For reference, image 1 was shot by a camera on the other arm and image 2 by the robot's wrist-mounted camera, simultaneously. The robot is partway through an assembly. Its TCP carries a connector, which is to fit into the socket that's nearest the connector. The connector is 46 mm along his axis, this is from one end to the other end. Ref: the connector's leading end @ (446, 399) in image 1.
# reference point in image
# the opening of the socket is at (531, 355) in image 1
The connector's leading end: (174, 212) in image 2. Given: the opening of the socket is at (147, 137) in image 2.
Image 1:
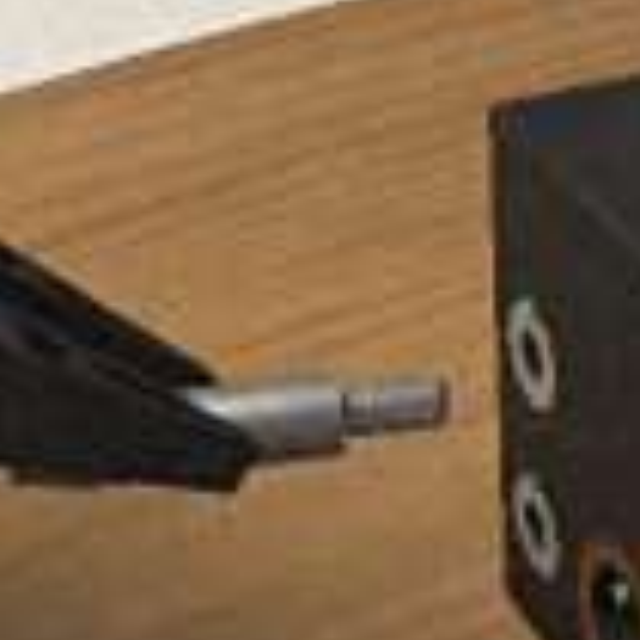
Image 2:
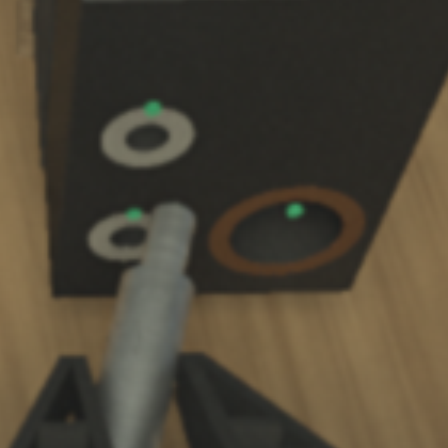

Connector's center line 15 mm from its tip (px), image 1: (303, 417)
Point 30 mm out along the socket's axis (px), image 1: (263, 425)
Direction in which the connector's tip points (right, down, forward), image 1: [0.98, -0.13, 0.14]
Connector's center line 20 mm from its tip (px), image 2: (143, 349)
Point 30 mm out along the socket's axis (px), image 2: (167, 342)
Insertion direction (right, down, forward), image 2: [-0.01, -0.90, 0.44]
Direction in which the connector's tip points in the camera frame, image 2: [0.25, -0.88, 0.40]
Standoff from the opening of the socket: 10.8 mm
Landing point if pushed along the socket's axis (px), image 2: (167, 142)
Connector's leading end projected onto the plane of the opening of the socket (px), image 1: (542, 375)

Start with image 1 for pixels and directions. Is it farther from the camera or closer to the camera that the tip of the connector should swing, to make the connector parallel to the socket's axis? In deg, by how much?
13.5° farther

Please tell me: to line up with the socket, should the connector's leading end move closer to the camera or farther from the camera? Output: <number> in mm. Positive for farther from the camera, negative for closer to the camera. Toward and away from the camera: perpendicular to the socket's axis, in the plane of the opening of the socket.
1.7

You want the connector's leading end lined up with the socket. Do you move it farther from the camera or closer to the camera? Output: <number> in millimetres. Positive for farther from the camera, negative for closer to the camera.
1.7

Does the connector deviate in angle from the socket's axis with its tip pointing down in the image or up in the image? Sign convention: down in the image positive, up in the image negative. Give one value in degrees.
7.6

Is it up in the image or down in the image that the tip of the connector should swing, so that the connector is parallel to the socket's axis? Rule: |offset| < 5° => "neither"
Up

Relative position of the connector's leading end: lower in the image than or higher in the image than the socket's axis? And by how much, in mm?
2.2 mm lower

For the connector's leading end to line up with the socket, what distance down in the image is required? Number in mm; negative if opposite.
-2.2
